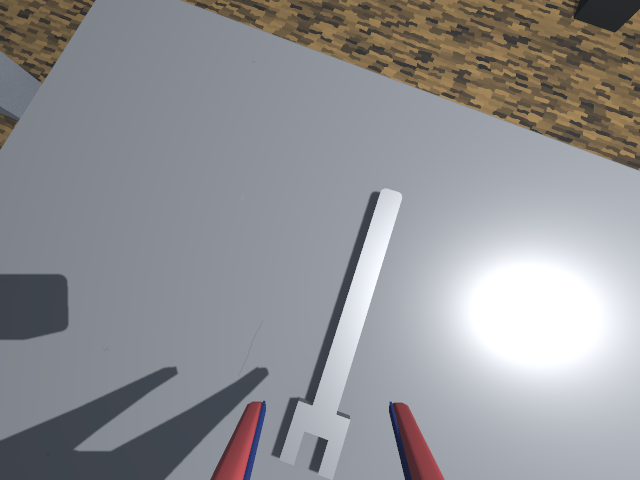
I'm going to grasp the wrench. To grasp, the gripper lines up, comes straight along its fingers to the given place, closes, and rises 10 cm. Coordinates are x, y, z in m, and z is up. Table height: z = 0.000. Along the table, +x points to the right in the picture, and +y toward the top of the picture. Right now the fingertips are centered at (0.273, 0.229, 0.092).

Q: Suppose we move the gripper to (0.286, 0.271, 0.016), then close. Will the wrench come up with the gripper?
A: No

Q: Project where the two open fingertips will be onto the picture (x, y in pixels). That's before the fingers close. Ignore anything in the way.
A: (311, 296) and (387, 297)

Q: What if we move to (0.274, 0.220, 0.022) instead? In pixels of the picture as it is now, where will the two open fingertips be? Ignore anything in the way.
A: (289, 388) and (371, 389)

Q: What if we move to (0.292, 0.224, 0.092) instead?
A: (317, 419) and (442, 420)

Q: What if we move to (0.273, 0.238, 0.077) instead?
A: (272, 372) and (382, 373)

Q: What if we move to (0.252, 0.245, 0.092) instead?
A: (214, 358) and (334, 359)
